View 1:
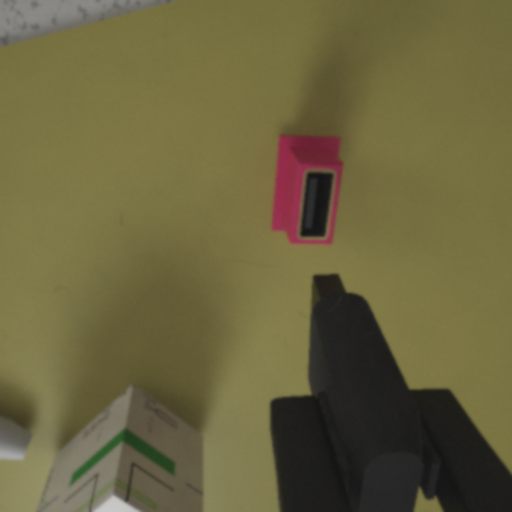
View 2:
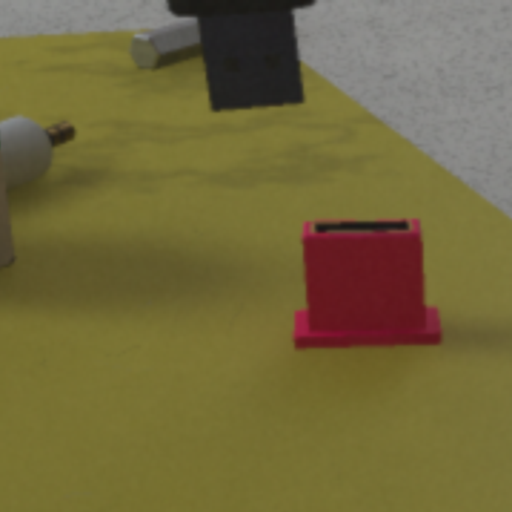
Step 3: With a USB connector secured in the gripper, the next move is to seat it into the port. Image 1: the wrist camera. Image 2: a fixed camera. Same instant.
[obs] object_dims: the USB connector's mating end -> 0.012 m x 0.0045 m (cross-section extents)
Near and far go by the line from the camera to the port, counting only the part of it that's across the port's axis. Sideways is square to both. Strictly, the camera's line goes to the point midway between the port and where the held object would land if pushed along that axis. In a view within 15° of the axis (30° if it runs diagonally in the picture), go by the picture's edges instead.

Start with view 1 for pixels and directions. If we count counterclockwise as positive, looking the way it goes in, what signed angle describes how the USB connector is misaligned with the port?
5°
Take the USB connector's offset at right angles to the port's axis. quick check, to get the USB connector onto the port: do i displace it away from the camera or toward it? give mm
toward the camera, 10.7 mm
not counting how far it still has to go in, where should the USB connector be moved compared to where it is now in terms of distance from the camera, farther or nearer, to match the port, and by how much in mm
nearer, 10.7 mm
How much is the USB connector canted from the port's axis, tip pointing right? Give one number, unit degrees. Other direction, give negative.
2
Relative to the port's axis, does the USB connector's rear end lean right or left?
Left
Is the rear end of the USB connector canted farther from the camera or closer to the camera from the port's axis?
Farther
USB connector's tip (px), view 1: [323, 304]
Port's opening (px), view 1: [316, 205]
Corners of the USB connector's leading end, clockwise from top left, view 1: [312, 274], [339, 272], [334, 332], [309, 333]
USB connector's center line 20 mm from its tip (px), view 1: [348, 375]
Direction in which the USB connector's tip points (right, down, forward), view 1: [-0.01, -0.54, 0.84]
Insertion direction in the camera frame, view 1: [-0.02, -0.49, 0.87]
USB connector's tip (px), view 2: [257, 104]
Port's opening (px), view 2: [361, 226]
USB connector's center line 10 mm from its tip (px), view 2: [246, 24]
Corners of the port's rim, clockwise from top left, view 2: [314, 223], [408, 220], [409, 230], [314, 232]
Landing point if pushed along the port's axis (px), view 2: [267, 228]
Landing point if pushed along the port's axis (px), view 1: [308, 266]
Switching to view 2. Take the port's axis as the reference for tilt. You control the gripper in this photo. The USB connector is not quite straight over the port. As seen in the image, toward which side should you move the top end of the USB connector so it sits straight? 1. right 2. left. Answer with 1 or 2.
1
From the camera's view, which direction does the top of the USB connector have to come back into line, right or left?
Right
